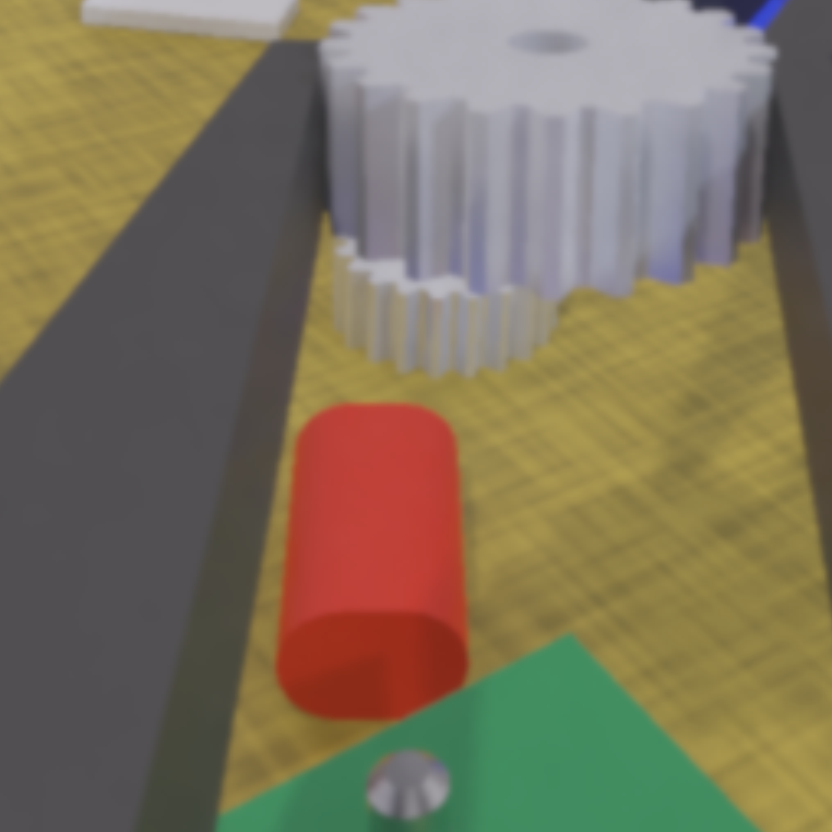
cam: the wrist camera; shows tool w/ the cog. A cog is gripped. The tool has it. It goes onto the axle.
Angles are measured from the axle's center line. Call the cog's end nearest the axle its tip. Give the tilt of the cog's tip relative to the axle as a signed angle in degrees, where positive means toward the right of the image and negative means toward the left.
-2°
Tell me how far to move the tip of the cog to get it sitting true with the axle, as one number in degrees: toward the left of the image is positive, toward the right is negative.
-2°
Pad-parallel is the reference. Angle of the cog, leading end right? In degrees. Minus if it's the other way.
-1
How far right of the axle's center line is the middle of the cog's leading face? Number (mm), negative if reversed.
12
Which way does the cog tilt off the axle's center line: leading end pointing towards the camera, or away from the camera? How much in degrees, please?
9° towards
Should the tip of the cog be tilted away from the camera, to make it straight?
Yes
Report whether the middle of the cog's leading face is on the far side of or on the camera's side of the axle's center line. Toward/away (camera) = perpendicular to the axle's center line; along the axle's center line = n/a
Far side
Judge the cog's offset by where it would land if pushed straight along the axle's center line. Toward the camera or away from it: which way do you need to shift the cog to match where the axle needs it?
Toward
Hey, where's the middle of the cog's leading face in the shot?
(544, 205)
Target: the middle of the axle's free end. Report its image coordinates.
(407, 770)
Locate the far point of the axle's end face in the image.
(407, 751)
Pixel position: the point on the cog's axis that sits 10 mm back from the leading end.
(547, 85)
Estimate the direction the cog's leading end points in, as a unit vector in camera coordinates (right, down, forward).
[-0.02, 0.96, 0.26]
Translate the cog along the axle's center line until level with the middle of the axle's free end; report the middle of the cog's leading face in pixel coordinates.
(546, 517)
